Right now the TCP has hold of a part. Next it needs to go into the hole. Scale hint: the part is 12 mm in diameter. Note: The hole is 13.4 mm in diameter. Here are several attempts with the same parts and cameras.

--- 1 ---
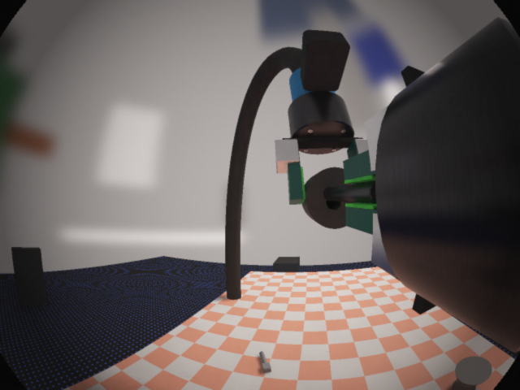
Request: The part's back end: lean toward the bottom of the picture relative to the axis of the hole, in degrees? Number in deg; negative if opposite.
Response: 0

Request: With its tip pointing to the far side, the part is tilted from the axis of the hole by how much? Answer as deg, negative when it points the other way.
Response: -5

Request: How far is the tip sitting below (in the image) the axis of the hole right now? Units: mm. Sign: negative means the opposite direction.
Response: -7.5
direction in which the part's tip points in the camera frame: [0.01, 0.00, 1.00]

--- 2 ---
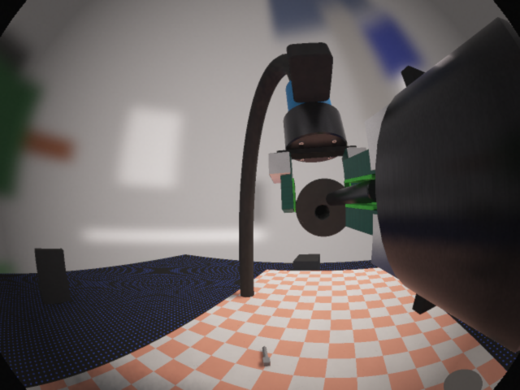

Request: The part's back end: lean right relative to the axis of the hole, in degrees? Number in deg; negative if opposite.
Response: +9

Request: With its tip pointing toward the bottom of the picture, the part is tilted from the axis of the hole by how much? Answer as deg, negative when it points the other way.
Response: +5

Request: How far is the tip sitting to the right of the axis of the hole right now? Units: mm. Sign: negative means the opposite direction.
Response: +7.4
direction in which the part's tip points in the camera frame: [0.06, 0.08, 0.99]

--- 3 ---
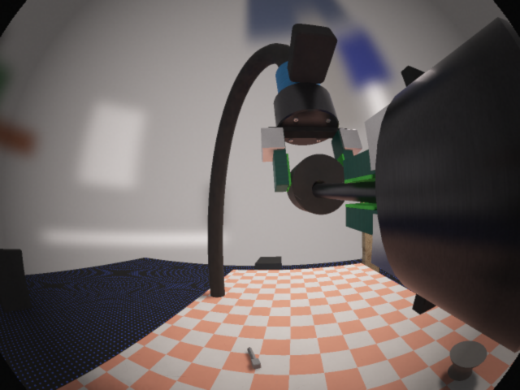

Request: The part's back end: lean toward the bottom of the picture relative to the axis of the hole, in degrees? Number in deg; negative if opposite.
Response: +4

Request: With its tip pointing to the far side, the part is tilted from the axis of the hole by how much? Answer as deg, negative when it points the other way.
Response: -11

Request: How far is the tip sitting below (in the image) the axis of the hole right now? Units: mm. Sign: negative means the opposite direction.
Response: +2.0
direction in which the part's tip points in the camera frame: [-0.20, -0.03, 0.98]

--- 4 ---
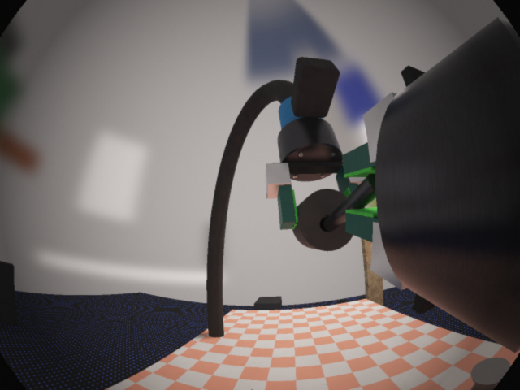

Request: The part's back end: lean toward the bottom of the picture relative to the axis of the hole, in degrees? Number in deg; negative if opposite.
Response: -12

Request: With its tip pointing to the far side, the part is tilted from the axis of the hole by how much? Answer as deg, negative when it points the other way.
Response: -2

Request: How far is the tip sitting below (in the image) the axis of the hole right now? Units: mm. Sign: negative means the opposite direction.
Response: +1.1
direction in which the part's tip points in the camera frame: [-0.01, 0.42, 0.91]

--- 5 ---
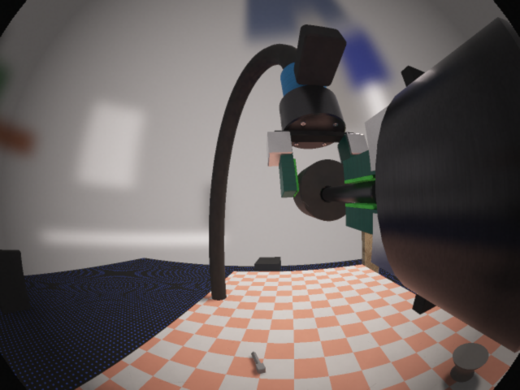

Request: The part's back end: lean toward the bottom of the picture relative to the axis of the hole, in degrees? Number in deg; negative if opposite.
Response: 0

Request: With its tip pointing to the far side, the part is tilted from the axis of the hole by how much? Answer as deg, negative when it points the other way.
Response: 0

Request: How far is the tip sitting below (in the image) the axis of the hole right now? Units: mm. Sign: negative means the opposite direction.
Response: 0.0
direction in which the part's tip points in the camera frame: [0.00, 0.01, 1.00]

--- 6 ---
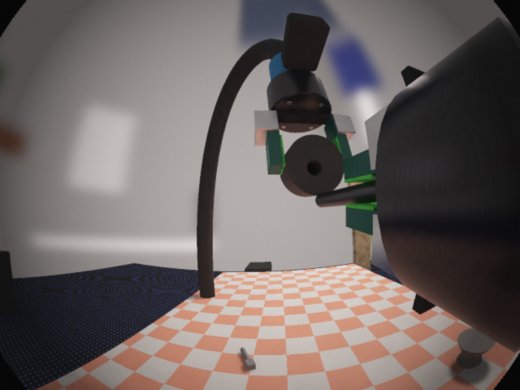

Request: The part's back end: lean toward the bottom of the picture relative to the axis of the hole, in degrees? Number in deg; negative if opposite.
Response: -2

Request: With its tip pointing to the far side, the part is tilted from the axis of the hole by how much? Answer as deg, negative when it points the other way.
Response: -6

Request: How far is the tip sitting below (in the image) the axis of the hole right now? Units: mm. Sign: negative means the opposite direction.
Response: +28.3
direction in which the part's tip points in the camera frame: [-0.14, 0.10, 0.98]

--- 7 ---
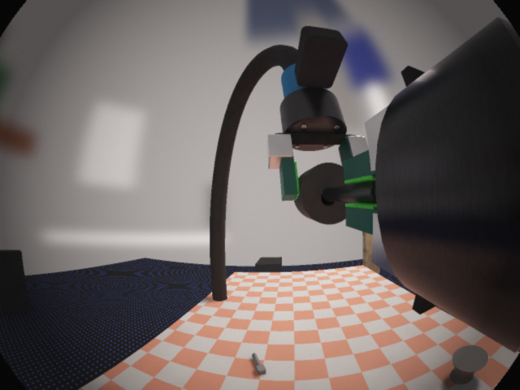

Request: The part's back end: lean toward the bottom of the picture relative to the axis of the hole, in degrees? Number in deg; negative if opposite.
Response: 0

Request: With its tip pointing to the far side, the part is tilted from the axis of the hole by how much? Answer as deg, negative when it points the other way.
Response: 0

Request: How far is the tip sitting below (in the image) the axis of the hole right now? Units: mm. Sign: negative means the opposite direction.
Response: -3.0
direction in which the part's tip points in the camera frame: [0.00, 0.01, 1.00]

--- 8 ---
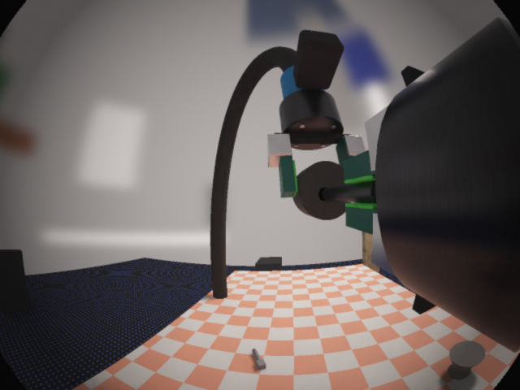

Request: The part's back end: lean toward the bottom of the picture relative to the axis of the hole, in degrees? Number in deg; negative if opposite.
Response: 0

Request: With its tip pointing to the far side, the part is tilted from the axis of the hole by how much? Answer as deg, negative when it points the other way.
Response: 0

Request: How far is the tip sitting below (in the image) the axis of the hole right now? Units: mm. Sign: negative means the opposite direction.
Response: 0.0
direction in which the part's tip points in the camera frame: [0.00, 0.01, 1.00]
